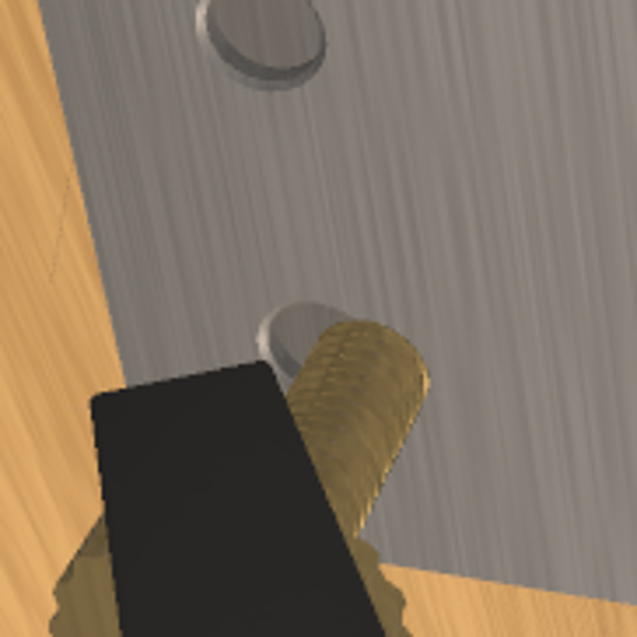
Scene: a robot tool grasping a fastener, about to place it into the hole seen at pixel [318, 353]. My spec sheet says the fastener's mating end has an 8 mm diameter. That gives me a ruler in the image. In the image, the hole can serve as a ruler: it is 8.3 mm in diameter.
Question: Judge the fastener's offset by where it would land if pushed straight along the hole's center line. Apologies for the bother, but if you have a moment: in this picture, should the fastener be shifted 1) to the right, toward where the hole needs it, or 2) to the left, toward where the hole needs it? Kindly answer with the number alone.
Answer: 2
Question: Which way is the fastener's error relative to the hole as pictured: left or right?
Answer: Right
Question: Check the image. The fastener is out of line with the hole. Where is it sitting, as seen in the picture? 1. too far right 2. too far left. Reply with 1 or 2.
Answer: 1
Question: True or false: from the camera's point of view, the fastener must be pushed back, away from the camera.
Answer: True
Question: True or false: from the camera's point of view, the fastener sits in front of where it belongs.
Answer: True
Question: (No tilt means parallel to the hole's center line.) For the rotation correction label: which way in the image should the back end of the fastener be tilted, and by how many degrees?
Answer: Right, 2.1°
